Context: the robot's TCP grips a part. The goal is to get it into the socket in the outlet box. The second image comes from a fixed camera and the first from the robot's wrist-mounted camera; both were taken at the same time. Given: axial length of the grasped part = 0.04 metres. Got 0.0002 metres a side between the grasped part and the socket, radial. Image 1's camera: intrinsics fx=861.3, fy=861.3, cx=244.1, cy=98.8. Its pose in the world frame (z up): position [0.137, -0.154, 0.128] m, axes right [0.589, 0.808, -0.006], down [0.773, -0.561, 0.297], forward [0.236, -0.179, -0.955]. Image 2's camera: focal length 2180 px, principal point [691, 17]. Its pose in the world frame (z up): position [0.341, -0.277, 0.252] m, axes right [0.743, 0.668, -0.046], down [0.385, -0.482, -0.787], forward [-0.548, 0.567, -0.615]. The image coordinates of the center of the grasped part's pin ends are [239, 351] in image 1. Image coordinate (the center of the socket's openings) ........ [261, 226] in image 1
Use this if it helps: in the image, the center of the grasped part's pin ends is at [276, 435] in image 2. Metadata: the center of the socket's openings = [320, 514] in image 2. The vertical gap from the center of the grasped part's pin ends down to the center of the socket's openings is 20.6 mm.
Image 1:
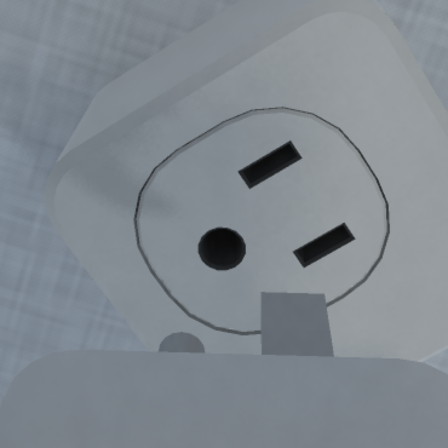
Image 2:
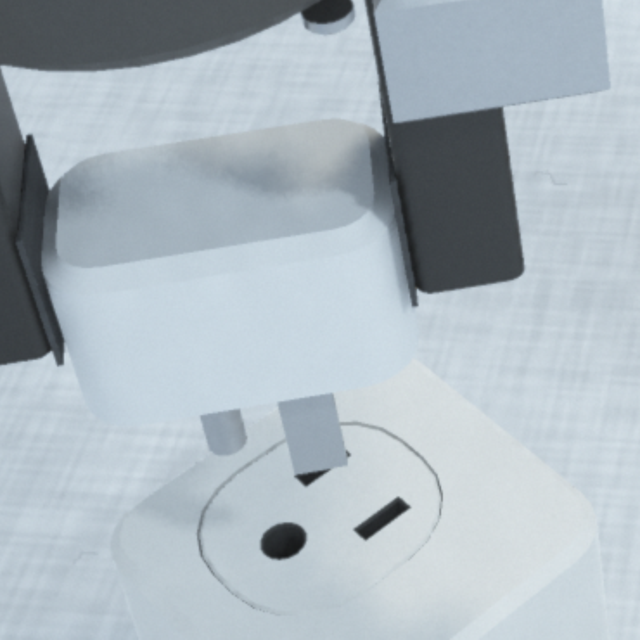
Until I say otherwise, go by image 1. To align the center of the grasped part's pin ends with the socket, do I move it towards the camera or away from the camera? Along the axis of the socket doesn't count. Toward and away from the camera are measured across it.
Towards
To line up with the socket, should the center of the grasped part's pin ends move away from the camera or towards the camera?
Towards
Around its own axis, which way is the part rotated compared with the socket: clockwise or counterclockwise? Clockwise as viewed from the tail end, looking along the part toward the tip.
Clockwise
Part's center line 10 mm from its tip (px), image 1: [237, 414]
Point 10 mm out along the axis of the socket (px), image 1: [263, 265]
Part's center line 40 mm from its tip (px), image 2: [216, 192]
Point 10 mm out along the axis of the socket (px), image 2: [308, 463]
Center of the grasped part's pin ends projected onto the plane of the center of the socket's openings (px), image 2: [303, 543]
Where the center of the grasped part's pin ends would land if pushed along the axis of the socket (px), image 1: [241, 256]
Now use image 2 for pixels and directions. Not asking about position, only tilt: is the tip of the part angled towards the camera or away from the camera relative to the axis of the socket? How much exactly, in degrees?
0°
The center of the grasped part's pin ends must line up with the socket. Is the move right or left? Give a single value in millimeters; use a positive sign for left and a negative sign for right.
-3
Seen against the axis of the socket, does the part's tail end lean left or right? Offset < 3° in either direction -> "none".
none
